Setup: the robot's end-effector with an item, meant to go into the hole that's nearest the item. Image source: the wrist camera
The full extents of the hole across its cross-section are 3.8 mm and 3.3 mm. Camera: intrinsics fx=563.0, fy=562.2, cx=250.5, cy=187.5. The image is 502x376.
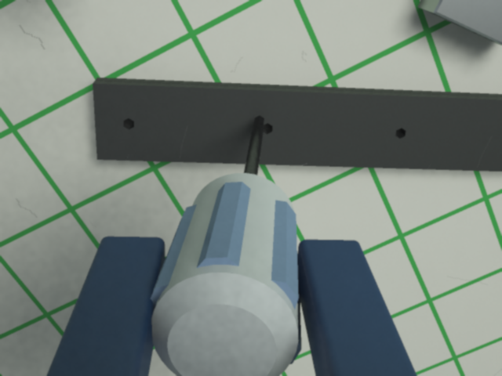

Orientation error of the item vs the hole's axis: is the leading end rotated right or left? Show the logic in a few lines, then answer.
Leading end at (259, 120)
50 mm back along its center line: (249, 182)
If it were straight, that would be at (275, 186)
The difference has a component of 25.0 px left
At about 4.31 px/mm, that's 25.0 / 4.31 = 5.8 mm
Its rear end leans asin(5.8 / 50) = 7° that way, so its leading end points right
So: Right
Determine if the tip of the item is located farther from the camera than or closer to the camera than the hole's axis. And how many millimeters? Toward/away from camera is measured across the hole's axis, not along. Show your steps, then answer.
Leading end at (259, 120), hole at (267, 128)
Gap along the axis ≈ 0.3 mm
Pushed straight in, it lands at (259, 120)
Its miss has a component of 10.4 px closer to the camera
Scale that way ≈ 3.02 px/mm
Offset = 10.4 / 3.02 = 3.4 mm
So: 3.4 mm closer
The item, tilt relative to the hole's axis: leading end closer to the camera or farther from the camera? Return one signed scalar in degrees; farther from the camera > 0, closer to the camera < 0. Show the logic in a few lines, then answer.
Leading end at (259, 120)
50 mm back along its center line: (249, 182)
If it were straight, that would be at (275, 186)
The difference has a component of 9.3 px closer to the camera
At about 3.91 px/mm, that's 9.3 / 3.91 = 2.4 mm
Its rear end leans asin(2.4 / 50) = 3° that way, so its leading end points farther from the camera
So: 3
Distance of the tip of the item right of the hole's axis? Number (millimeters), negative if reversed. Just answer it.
-1.7
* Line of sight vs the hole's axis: 19°
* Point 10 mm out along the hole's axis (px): (270, 139)
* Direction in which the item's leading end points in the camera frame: [0.06, -0.40, 0.91]
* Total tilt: 7°
